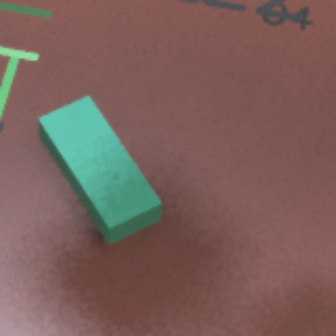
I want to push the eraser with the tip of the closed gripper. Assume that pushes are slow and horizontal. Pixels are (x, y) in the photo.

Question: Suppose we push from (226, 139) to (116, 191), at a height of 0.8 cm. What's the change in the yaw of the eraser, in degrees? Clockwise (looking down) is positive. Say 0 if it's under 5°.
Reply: 37
